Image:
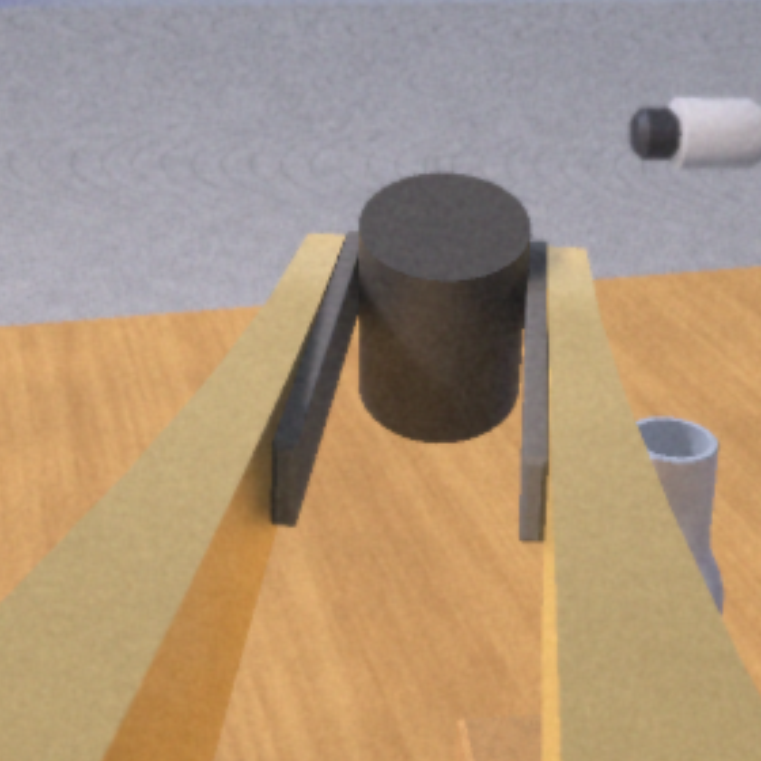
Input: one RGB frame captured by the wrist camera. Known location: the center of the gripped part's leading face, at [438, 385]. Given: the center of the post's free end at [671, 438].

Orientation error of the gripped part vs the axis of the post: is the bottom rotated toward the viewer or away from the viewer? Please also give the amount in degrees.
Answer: away, 18°
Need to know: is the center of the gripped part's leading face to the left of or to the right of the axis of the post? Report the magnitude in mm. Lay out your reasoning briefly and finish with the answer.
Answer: Bottom at [438, 385], post at [671, 438]
Gap along the axis ≈ 13.8 mm
Pushed straight on, it lands at [430, 521]
Its miss has a component of 233.4 px to the left
Scale that way ≈ 9.97 px/mm
Offset = 233.4 / 9.97 = 23.4 mm
=> left, 23.4 mm
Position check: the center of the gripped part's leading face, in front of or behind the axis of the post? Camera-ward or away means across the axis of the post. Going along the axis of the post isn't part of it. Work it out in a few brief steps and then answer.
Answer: Bottom at [438, 385], post at [671, 438]
Gap along the axis ≈ 13.8 mm
Pushed straight on, it lands at [430, 521]
Its miss has a component of 107.8 px toward the viewer
Scale that way ≈ 5.0 px/mm
Offset = 107.8 / 5.0 = 21.6 mm
=> in front
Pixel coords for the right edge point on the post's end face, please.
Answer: [719, 443]
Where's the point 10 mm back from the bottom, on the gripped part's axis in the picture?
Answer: [442, 302]
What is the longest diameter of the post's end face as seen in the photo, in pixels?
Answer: 95 px
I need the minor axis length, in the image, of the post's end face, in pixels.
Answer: 44 px
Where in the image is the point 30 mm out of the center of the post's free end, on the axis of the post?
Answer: [696, 170]
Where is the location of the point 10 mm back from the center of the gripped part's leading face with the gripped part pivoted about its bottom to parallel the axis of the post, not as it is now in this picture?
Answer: [444, 283]
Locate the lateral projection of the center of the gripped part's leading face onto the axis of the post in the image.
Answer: [683, 317]
